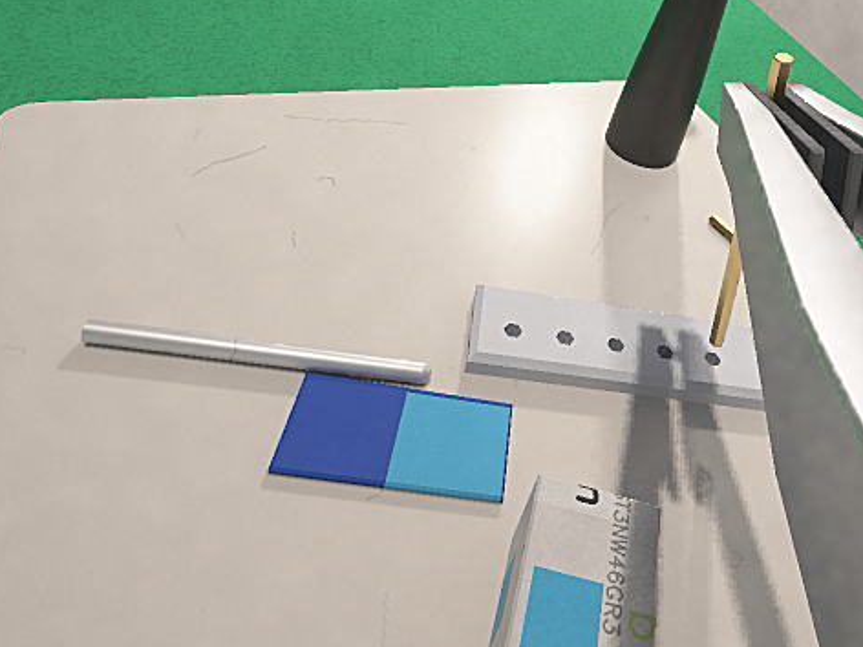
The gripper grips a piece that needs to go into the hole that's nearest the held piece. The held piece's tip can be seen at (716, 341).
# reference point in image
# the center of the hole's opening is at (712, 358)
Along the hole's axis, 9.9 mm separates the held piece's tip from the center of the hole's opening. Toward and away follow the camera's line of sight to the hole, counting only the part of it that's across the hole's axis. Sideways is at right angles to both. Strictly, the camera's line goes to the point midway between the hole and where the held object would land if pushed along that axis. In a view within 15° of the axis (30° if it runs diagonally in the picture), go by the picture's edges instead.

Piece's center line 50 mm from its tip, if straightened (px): (801, 189)
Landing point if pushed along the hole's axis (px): (702, 366)

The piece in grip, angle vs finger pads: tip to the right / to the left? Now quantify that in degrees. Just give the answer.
0.0°

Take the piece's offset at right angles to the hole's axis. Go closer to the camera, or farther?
Farther.

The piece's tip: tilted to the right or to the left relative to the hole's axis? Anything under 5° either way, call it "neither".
Right

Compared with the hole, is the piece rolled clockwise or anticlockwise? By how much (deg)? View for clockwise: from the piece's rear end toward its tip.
Hard to tell from this view: somewhere between 6.0° clockwise and 34.0° anticlockwise. I'd look again from closer, or from another side.

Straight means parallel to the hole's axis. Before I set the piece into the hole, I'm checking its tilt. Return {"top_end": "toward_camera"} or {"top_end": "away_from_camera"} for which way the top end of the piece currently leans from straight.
{"top_end": "toward_camera"}

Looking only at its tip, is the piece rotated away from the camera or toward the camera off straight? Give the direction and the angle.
Away from the camera, 10.2°
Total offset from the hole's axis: 4.5 mm
